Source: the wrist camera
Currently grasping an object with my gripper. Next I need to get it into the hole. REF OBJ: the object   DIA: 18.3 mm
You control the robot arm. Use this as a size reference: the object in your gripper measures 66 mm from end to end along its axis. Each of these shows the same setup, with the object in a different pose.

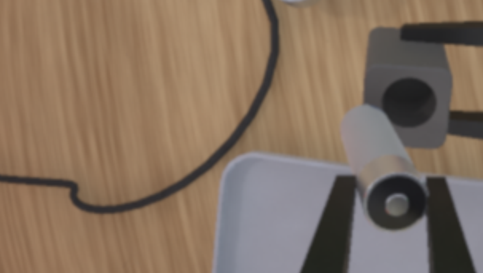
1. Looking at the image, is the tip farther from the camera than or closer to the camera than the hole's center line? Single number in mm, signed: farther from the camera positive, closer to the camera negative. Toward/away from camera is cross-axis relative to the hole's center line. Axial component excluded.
5.5
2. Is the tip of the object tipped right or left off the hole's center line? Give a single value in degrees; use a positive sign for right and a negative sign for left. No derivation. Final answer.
-10

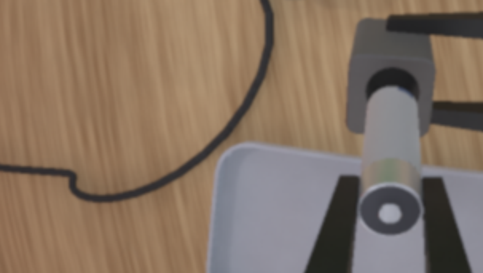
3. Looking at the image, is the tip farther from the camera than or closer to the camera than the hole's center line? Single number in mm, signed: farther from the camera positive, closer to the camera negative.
0.0
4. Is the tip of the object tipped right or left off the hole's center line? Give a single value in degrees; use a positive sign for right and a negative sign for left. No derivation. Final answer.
0
